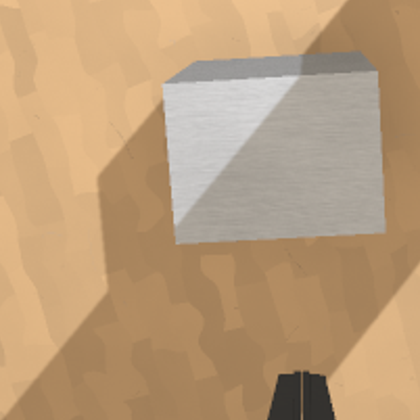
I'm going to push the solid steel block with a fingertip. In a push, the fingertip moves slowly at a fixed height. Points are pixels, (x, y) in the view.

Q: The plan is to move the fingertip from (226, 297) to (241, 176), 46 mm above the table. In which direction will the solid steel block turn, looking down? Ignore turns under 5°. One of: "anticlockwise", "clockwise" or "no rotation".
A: clockwise
